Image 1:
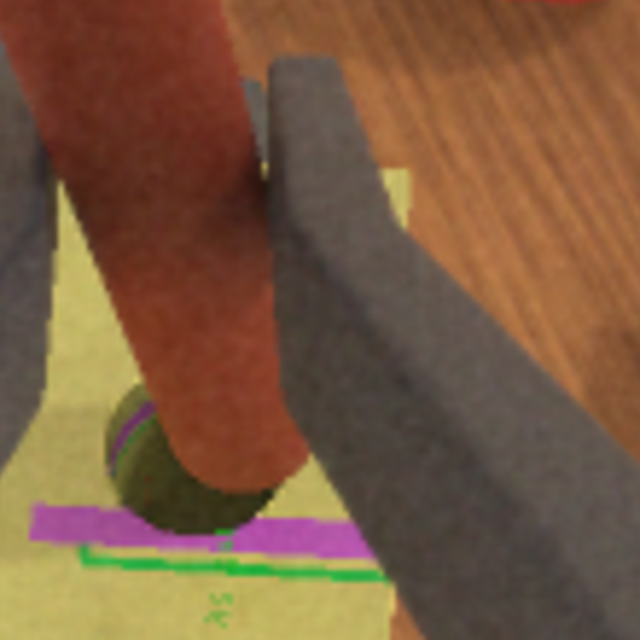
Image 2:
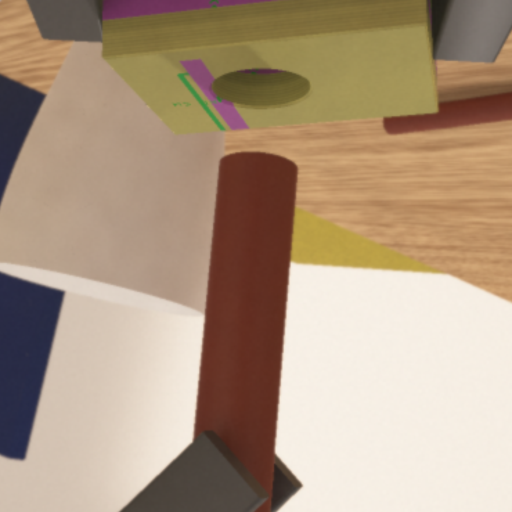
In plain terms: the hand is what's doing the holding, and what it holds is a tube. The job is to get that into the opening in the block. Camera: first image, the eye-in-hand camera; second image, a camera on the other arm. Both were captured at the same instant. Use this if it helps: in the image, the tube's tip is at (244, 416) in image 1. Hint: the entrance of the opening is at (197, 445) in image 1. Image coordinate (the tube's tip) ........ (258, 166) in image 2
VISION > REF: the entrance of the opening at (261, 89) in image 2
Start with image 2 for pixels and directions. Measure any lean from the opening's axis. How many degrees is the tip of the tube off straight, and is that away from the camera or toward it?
2.9°, away from the camera
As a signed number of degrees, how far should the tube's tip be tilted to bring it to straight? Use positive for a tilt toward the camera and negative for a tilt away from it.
+2.9°
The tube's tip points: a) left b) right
b
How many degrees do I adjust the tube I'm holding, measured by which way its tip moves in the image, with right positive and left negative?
-5.0°
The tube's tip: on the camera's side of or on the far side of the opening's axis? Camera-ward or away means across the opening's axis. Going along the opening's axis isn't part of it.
far side
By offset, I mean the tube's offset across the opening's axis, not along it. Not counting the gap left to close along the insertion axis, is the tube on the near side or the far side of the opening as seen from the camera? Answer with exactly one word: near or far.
far
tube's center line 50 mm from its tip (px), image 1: (158, 158)
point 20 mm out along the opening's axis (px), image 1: (185, 344)
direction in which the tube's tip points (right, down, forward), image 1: [0.13, 0.39, 0.91]
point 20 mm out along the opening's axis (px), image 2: (261, 225)
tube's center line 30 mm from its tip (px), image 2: (240, 367)
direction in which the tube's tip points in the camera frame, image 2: [0.08, -0.98, 0.17]
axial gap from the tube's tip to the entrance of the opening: 10.1 mm
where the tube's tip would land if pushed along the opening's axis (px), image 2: (258, 100)
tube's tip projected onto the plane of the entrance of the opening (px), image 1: (247, 464)
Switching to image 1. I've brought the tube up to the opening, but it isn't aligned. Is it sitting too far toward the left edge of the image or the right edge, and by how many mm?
The right edge, 3.7 mm
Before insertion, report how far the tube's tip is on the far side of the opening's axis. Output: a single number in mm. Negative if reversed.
-1.9
